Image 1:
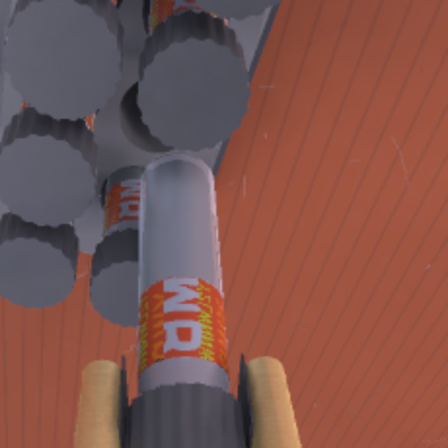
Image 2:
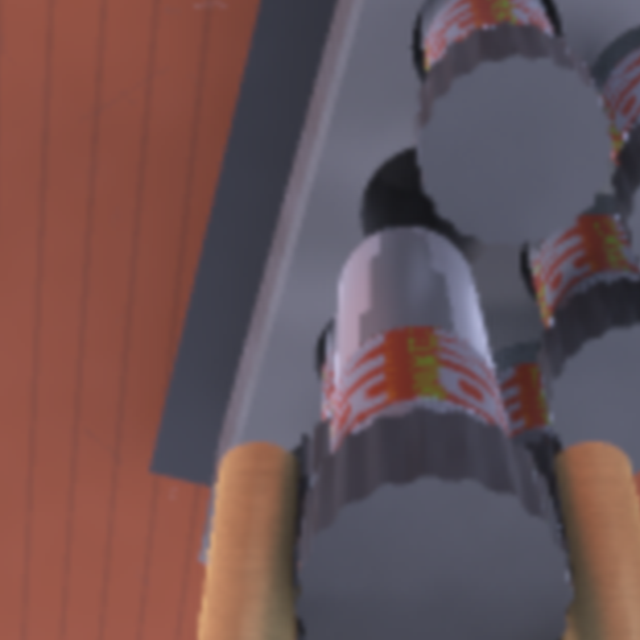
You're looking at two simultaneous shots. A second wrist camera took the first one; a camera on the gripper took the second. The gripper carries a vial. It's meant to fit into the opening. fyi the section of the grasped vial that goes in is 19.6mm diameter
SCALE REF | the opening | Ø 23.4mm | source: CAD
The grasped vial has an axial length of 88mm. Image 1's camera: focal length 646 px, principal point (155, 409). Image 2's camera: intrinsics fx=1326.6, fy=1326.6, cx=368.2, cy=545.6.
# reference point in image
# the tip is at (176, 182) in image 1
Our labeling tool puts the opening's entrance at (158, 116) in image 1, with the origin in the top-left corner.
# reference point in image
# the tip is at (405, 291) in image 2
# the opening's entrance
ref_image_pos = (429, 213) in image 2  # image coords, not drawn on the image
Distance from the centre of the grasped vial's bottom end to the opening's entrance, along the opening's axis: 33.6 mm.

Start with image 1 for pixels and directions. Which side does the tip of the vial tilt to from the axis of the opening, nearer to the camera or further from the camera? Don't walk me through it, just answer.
nearer

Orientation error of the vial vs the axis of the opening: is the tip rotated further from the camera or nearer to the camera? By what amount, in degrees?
7° nearer

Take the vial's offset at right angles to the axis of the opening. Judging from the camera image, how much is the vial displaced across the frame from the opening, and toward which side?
4.8 mm toward the right

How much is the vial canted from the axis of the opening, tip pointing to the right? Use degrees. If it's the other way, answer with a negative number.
0
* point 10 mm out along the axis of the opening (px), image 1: (158, 132)
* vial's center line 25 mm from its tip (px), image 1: (179, 249)
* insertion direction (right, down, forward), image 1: [0.00, -0.77, 0.64]
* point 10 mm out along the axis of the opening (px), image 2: (432, 237)
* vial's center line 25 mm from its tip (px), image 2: (411, 351)
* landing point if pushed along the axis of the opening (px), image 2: (401, 204)
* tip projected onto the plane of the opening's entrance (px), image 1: (174, 121)
